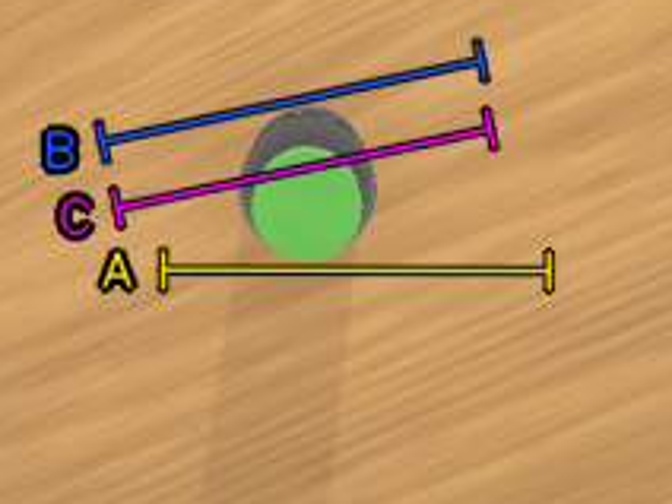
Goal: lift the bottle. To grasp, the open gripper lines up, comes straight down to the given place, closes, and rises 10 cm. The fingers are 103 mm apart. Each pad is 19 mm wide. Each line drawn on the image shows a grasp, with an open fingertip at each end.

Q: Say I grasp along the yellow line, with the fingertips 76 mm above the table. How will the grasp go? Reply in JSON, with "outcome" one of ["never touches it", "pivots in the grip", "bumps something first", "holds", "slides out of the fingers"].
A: {"outcome": "slides out of the fingers"}
